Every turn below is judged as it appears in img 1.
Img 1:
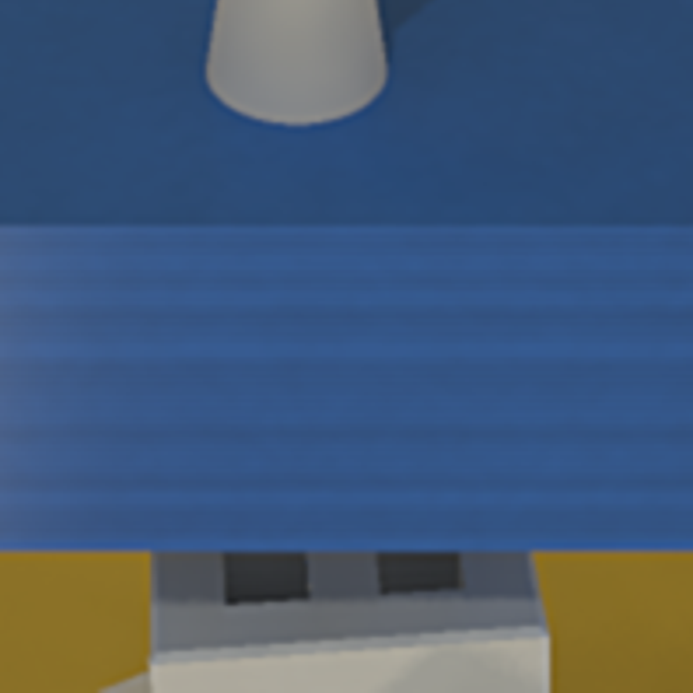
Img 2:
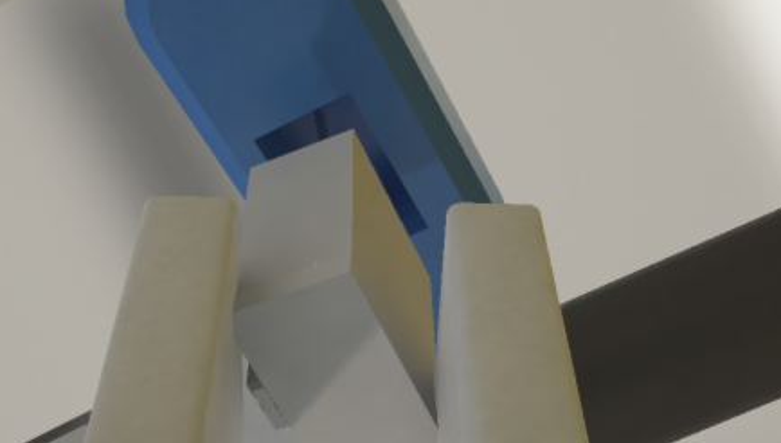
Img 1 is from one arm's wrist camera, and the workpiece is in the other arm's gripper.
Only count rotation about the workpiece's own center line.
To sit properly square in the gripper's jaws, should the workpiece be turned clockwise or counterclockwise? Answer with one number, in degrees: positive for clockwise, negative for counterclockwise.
-25
